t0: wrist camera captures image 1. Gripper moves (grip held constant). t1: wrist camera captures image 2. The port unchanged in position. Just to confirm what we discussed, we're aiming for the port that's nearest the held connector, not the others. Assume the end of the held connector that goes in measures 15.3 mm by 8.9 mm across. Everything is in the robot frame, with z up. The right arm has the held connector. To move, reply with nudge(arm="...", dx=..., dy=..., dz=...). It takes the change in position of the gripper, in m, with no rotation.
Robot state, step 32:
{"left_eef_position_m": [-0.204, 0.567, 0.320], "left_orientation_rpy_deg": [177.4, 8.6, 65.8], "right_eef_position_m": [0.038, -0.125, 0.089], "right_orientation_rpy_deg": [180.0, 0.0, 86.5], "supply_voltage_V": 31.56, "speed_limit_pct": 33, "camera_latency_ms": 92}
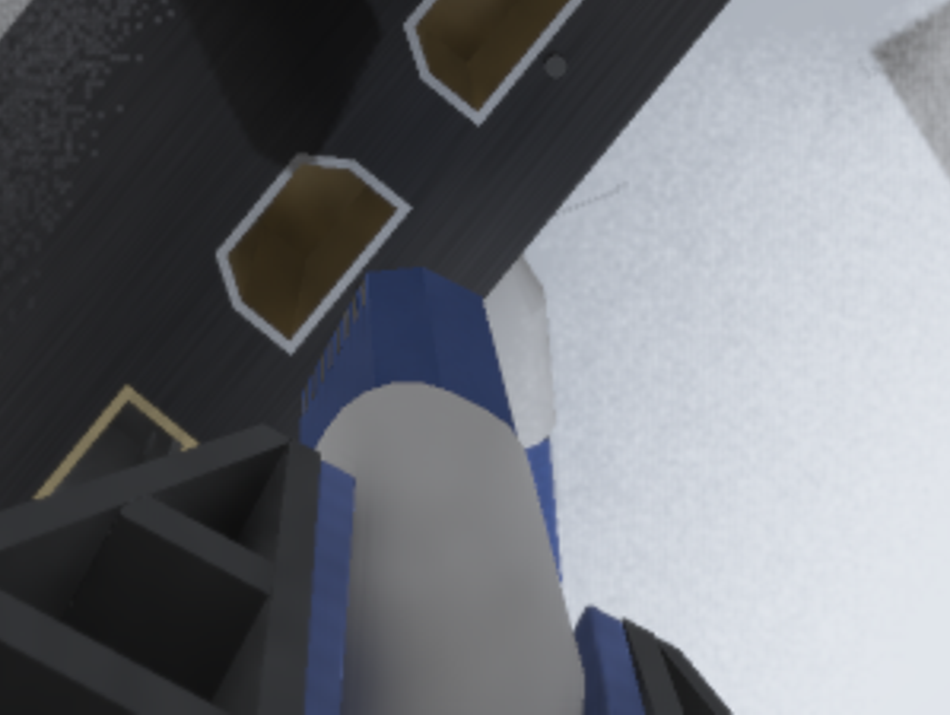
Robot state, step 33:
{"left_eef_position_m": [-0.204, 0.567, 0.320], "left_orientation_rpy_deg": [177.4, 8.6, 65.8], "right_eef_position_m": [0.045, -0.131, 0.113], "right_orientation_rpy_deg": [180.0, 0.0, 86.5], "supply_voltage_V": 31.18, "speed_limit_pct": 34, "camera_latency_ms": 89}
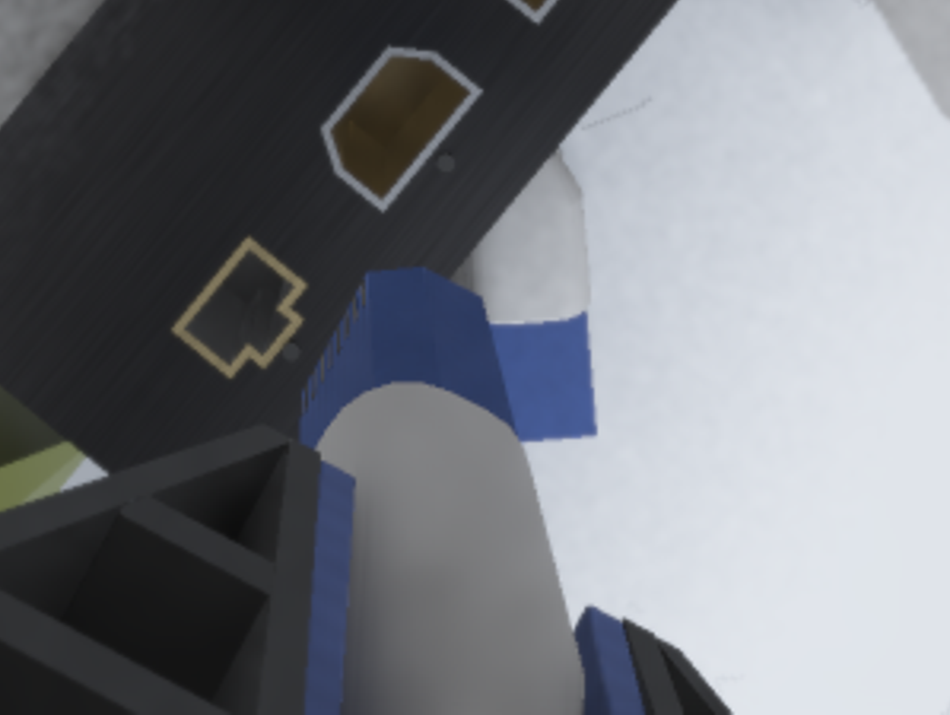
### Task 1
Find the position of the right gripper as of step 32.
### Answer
[0.038, -0.125, 0.089]
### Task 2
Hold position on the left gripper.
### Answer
nudge(arm="left", dx=0.000, dy=0.000, dz=0.000)
